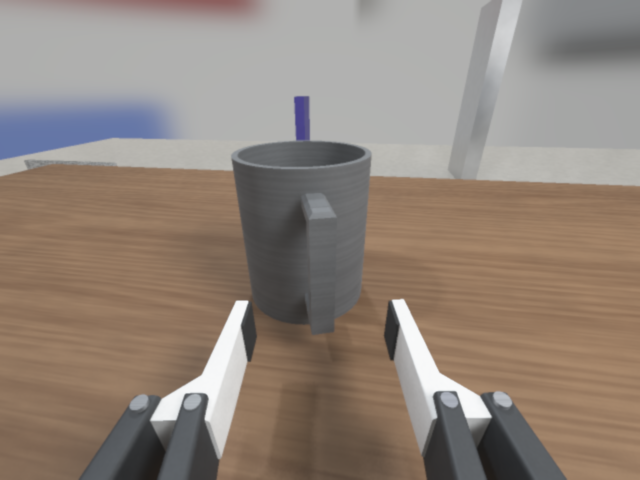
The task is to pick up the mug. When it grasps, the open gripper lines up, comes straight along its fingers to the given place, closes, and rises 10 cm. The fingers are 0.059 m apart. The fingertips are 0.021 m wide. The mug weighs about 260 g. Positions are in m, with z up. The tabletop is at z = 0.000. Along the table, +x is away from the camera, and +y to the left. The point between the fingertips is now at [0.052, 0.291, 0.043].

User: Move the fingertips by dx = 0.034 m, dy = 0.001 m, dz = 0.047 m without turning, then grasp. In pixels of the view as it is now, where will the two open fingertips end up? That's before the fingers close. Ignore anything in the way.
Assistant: [255, 194] and [379, 193]

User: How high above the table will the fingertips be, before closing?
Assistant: 0.090 m

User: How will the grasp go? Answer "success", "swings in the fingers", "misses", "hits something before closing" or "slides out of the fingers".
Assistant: success
